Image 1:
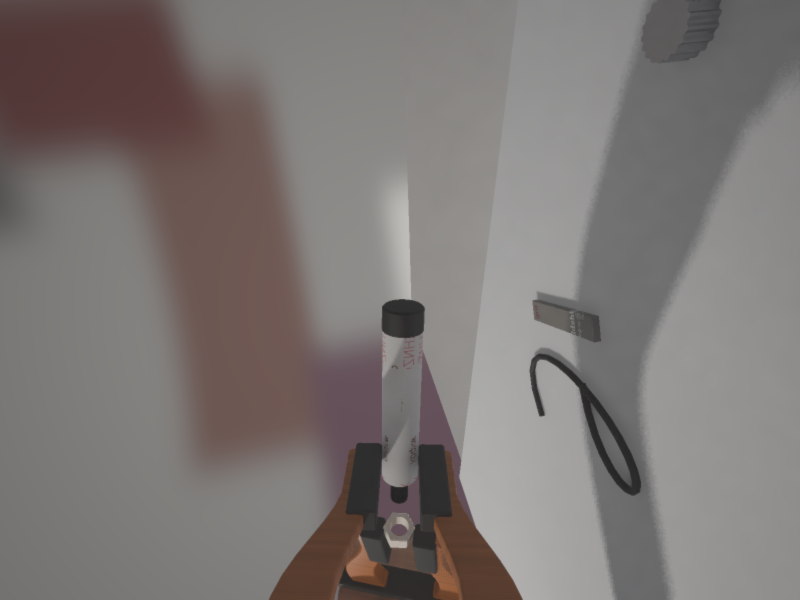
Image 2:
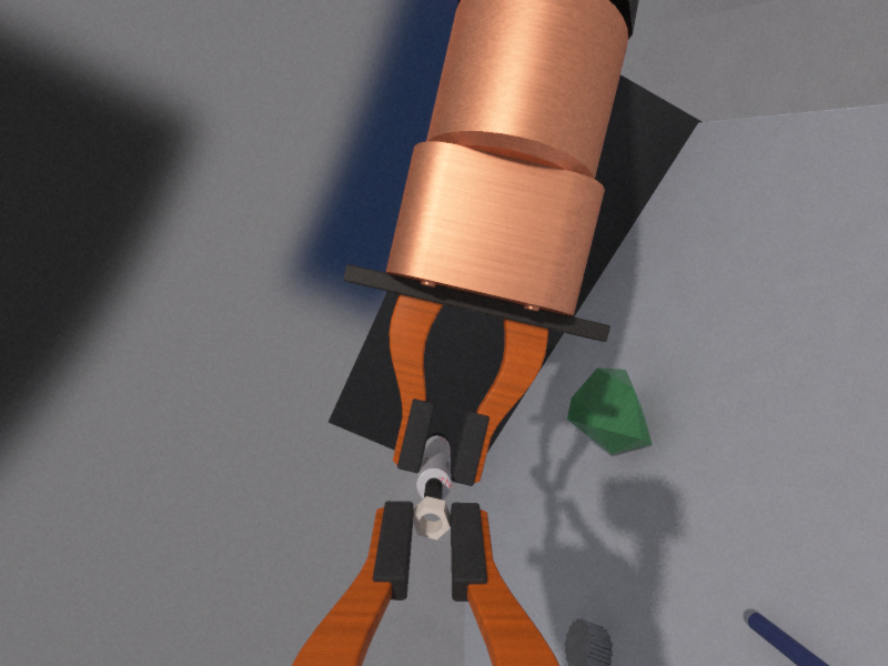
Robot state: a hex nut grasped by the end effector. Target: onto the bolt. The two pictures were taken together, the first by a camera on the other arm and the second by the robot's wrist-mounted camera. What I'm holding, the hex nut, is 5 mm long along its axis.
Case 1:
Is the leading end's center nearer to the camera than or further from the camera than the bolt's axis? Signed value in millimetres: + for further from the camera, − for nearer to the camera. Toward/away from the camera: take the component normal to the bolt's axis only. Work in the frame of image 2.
0.2
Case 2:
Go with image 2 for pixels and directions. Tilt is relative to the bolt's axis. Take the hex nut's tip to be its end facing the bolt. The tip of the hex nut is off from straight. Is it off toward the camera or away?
toward
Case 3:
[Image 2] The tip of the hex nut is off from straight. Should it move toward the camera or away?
away
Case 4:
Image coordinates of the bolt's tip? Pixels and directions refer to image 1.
(399, 497)
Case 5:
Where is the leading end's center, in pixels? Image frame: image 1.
(399, 526)
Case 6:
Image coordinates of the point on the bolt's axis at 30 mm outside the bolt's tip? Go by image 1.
(397, 562)
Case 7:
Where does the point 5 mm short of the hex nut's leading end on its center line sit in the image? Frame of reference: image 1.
(399, 533)
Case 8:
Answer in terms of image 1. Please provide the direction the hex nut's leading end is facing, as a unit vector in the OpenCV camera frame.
[0.03, -0.81, -0.59]
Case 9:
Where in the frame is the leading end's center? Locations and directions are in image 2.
(432, 511)
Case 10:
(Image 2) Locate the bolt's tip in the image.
(433, 495)
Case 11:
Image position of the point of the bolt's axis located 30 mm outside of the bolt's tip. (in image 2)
(429, 536)
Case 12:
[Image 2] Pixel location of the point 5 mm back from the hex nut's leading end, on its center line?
(430, 523)
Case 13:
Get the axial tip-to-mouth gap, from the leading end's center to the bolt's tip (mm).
13.0
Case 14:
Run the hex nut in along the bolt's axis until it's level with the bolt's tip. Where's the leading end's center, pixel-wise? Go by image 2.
(433, 496)
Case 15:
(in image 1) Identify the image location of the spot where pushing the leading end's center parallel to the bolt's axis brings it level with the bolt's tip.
(400, 497)
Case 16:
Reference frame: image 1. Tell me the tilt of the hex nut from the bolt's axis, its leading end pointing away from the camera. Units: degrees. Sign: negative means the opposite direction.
-16.3
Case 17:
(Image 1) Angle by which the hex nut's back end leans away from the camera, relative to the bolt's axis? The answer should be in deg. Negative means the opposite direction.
16.3
